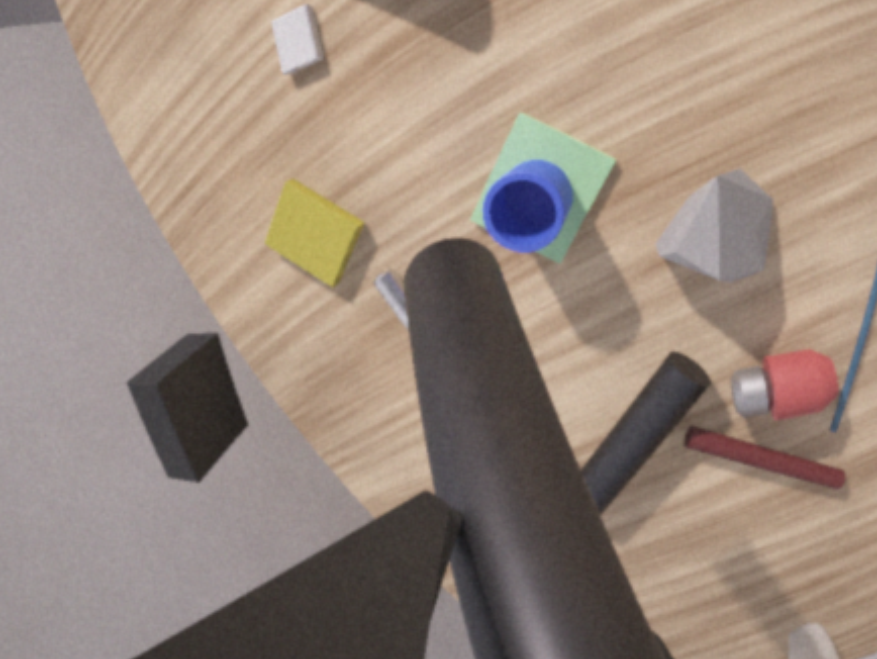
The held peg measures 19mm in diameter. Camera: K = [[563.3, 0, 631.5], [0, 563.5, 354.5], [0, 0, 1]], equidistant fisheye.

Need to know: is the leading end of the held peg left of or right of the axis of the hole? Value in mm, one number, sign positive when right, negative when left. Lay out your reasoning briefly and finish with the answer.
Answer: Tip at (452, 281), hole at (522, 213)
Gap along the axis ≈ 61.6 mm
Pushed straight in, it lands at (514, 208)
Its miss has a component of 7.5 px left
Scale that way ≈ 3.36 px/mm
Offset = 7.5 / 3.36 = 2.2 mm
=> -2.2
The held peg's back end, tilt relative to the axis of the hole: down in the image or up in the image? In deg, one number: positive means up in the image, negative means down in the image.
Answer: -14
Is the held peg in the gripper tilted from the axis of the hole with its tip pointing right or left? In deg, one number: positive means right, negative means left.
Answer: -22
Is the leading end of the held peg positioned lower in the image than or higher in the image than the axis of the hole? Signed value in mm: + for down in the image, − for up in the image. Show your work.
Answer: Tip at (452, 281), hole at (522, 213)
Gap along the axis ≈ 61.6 mm
Pushed straight in, it lands at (514, 208)
Its miss has a component of 4.9 px up in the image
Scale that way ≈ 3.33 px/mm
Offset = 4.9 / 3.33 = 1.5 mm
=> -1.5
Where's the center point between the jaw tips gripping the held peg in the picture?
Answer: (543, 578)
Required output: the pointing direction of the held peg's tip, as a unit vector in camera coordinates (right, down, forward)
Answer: [-0.37, -0.63, 0.68]
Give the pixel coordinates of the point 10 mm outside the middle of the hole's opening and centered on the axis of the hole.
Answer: (515, 221)
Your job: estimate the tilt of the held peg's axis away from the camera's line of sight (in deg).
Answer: 33
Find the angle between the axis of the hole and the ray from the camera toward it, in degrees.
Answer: 17
